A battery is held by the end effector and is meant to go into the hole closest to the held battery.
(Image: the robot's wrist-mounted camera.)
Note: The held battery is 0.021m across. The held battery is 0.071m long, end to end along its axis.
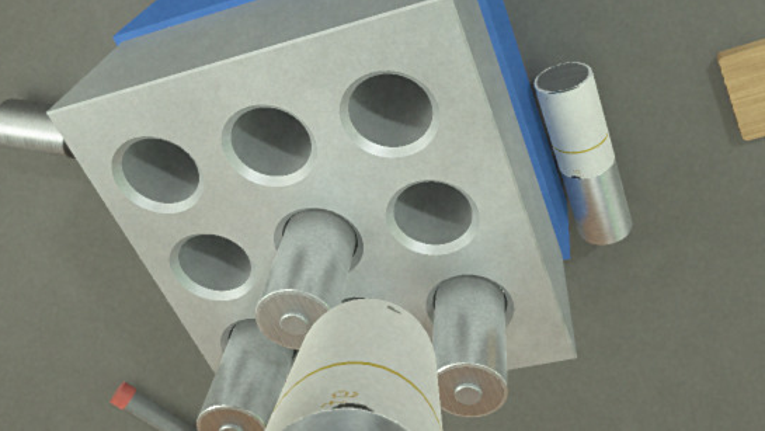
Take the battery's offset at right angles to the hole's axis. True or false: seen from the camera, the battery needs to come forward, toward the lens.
False
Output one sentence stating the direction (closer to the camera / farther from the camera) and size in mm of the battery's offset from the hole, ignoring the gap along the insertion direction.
The battery is 7.4 mm closer to the camera.
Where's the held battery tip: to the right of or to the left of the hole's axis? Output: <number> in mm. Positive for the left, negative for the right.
-5.3
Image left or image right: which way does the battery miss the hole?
Image right
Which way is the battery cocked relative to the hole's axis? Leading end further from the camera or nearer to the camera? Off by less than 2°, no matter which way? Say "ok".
Further
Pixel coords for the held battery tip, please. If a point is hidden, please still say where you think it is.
[367, 368]
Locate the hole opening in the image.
[389, 115]
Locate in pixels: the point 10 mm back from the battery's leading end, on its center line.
[362, 397]
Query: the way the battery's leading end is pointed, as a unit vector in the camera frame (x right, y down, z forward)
[-0.02, 0.06, 1.00]
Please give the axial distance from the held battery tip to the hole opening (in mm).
83.6 mm
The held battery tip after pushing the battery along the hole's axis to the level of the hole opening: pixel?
[414, 95]
